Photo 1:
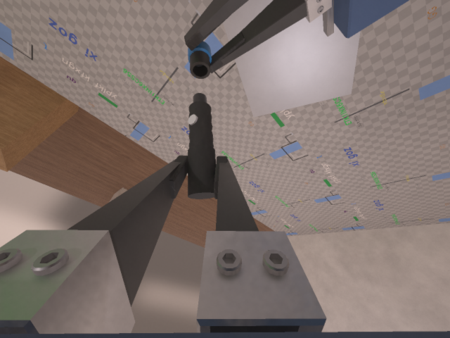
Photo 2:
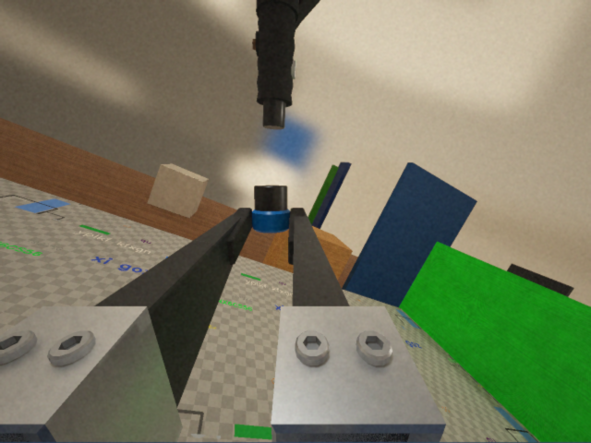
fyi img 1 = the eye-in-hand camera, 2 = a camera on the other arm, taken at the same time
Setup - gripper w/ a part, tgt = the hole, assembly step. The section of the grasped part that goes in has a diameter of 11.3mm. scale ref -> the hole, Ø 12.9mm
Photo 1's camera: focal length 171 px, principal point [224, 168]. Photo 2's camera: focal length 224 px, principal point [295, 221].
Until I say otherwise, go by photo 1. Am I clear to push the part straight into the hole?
No. Swing the part's tail end 4° farther from the camera, pivoting on its tip. Move the part 1.6 mm right and 1.5 mm farther from the camera. Then slide it straight in.
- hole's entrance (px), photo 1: [200, 71]
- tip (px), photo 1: [199, 97]
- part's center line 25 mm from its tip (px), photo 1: [200, 123]
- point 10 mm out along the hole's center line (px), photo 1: [200, 80]
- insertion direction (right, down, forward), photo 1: [-0.08, -0.95, 0.29]
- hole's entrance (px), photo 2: [270, 185]
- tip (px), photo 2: [273, 127]
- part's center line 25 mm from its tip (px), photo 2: [275, 73]
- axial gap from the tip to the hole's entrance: 29.5 mm
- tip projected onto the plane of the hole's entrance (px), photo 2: [274, 185]
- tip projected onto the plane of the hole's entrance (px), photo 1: [198, 69]
